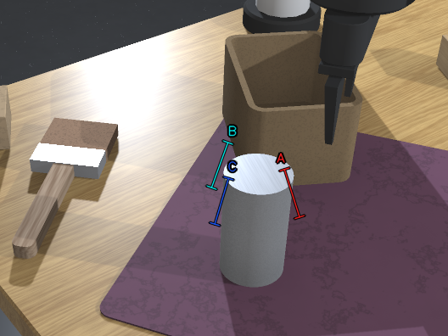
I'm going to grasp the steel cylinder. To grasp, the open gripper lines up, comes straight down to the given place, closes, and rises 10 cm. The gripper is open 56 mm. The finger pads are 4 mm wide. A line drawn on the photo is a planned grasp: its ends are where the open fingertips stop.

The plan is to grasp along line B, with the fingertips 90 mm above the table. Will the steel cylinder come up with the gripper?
No
